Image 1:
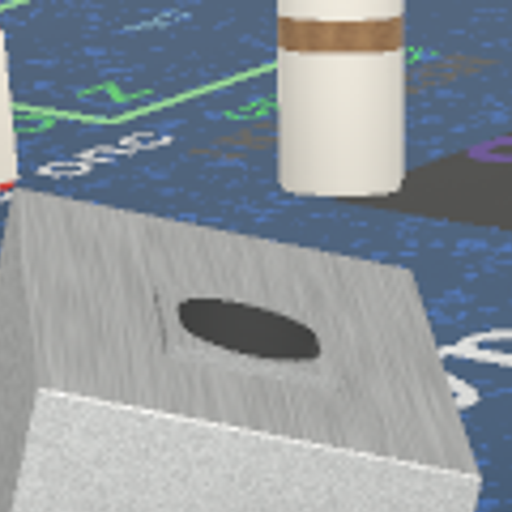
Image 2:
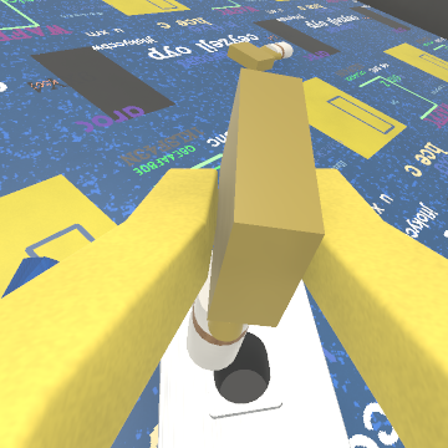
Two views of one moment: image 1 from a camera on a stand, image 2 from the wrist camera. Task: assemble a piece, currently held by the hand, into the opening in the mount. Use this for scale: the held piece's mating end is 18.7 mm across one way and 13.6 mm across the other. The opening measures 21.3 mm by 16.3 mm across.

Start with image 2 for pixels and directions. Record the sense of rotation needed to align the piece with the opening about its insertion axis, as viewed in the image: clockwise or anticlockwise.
anticlockwise
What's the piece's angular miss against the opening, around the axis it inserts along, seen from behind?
8 degrees clockwise
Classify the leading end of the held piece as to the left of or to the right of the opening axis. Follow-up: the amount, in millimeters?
7 mm left
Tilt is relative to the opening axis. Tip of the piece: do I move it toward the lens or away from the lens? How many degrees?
Toward the lens, 8°
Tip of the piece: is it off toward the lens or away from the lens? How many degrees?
Away from the lens, 8°
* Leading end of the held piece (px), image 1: x=341, y=185
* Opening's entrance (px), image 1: x=249, y=329
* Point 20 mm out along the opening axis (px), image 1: x=287, y=159
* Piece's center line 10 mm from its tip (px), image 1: x=341, y=95
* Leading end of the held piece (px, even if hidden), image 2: x=213, y=334
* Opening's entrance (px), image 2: x=241, y=365
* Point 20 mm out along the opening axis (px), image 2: x=237, y=326
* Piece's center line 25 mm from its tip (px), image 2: x=228, y=285
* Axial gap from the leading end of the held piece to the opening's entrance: 18 mm
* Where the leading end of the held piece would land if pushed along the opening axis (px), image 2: x=218, y=369
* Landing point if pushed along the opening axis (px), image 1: x=305, y=340
